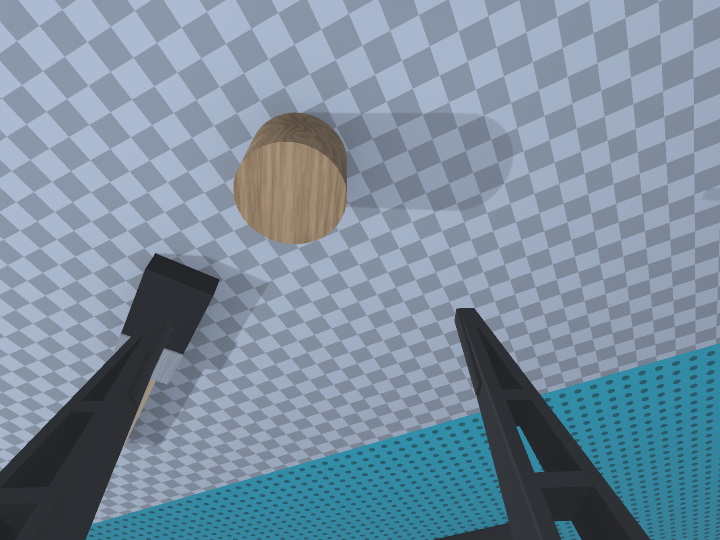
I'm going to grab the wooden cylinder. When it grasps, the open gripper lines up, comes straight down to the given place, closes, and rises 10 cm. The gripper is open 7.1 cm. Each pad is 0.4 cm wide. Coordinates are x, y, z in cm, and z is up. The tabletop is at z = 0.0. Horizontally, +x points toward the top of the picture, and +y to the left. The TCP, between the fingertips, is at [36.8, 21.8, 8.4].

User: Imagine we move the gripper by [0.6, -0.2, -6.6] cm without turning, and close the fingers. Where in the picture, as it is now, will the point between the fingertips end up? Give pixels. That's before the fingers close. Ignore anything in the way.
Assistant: [329, 181]

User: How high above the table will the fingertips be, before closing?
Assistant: 1.8 cm

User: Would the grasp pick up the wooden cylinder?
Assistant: Yes.

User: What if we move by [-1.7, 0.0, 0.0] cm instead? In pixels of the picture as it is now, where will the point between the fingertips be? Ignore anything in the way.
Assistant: [317, 364]

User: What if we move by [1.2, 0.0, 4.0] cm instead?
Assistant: [292, 433]
